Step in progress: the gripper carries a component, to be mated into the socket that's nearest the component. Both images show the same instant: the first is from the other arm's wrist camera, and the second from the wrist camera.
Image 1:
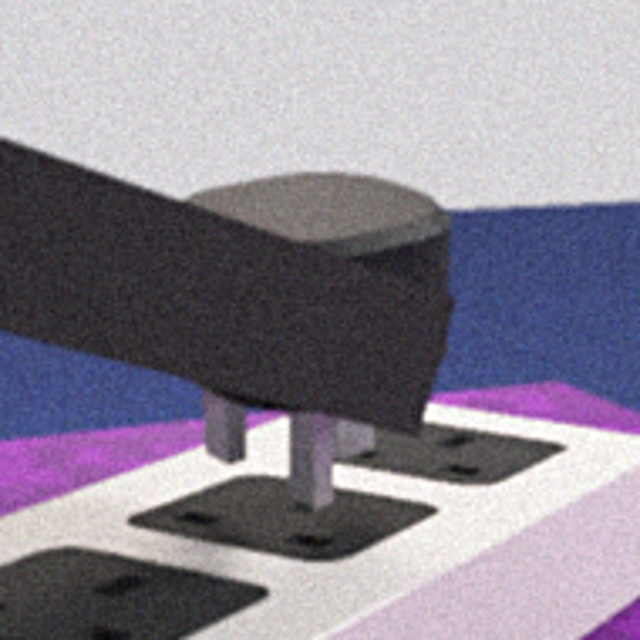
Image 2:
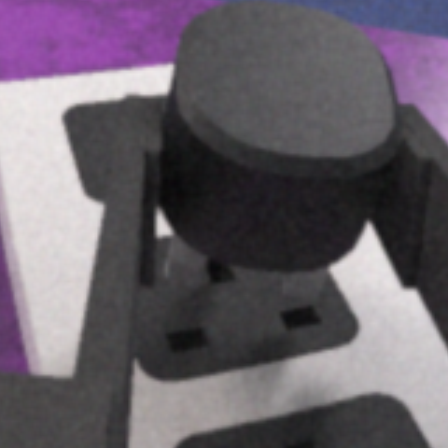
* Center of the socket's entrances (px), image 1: [286, 514]
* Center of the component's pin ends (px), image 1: [313, 464]
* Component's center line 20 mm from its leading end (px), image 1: [311, 351]
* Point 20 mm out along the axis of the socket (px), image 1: [283, 397]
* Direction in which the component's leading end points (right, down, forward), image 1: [-0.06, 0.89, 0.45]
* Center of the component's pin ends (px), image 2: [239, 247]
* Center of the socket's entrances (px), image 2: [229, 293]
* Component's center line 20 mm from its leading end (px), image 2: [261, 175]
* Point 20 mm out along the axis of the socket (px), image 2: [237, 218]
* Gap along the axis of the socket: 8.1 mm
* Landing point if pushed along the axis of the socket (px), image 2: [236, 276]
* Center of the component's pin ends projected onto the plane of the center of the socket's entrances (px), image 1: [314, 511]
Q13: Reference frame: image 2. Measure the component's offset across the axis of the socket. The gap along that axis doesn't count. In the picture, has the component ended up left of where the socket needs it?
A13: No
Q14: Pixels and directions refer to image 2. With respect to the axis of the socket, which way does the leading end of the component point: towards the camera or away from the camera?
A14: Away
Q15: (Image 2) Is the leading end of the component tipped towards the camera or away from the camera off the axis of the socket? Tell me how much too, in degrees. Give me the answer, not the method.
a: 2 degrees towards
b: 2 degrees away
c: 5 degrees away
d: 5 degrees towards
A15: c
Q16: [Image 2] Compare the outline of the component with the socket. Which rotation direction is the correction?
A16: Counterclockwise
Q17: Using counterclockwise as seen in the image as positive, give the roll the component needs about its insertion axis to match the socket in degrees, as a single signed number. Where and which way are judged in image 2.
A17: 16
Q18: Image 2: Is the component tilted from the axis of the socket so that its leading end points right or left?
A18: Left
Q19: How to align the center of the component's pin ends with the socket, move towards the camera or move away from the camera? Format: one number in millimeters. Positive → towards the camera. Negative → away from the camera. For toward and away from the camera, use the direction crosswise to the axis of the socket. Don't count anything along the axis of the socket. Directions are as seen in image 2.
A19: 4.9
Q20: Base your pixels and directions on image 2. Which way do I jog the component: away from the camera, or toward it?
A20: toward
